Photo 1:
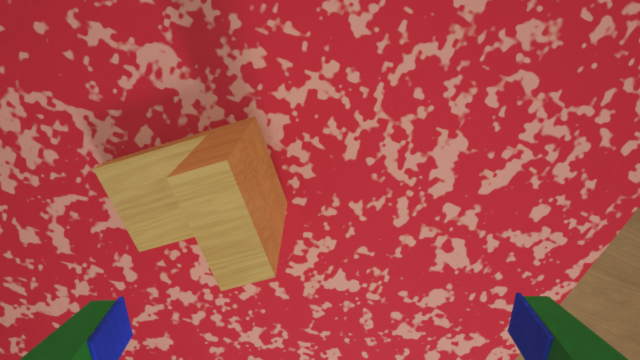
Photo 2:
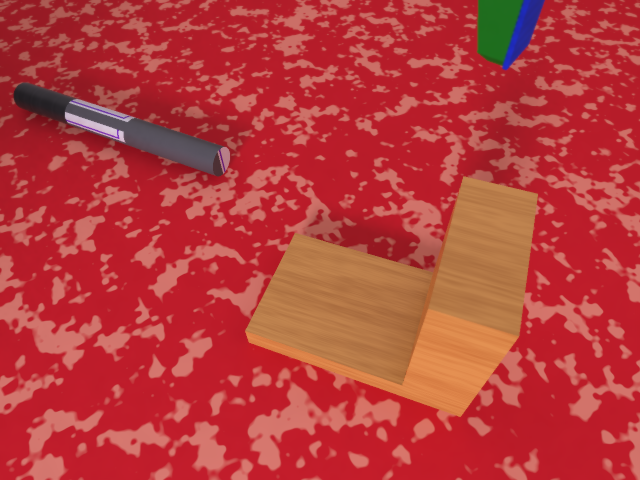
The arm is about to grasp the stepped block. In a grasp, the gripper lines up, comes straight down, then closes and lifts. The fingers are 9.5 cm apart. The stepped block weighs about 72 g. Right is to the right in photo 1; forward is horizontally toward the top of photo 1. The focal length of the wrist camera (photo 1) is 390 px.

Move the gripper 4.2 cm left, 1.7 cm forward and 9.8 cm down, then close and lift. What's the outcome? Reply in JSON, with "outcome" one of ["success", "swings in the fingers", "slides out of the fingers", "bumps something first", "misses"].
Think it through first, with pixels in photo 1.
Open fingertips: [126, 138] and [331, 136]
Their height above the table: 2.4 cm
Way in: clear.
The fingers overlap it by 4.4 cm from their tips.
Width at the pads: 2.5 cm
Once gripped, the pads press on it about 10° from head-on.
Weight: about 72 g
Center of mass: [218, 193], 2.8 cm horizontally from the middle of where it's gripped
The pads can hold that.
Answer: {"outcome": "success"}
